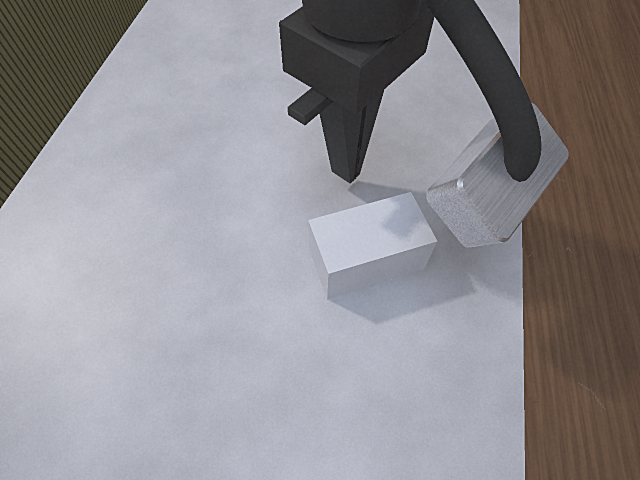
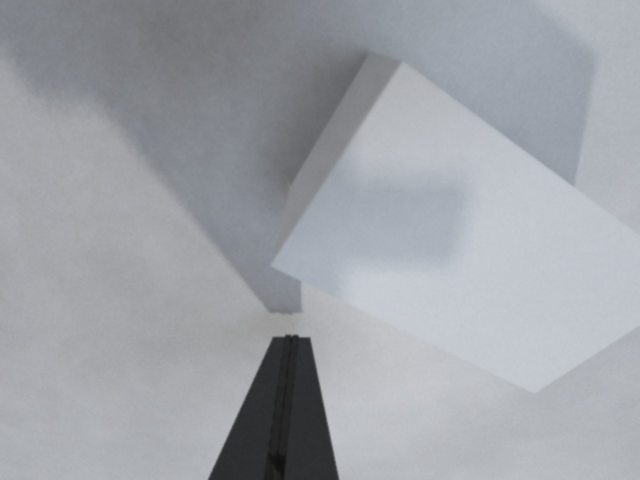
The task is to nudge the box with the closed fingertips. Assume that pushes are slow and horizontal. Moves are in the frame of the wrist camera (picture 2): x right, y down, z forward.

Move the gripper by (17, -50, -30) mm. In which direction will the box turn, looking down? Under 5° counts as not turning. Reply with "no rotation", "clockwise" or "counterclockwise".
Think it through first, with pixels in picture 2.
The push goes from (293, 352) to (359, 167).
In picture 2, it goes mostly up.
The center of mass is at (453, 224). Projected to the push's height, it's at (445, 213).
The push's line passes left of the center of mass.
Pushing up, left of the center of mass, turns it clockwise.
Answer: clockwise

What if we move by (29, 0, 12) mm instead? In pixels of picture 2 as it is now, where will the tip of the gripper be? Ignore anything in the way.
(382, 340)

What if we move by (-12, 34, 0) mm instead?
(254, 463)

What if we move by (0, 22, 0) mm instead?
(293, 423)
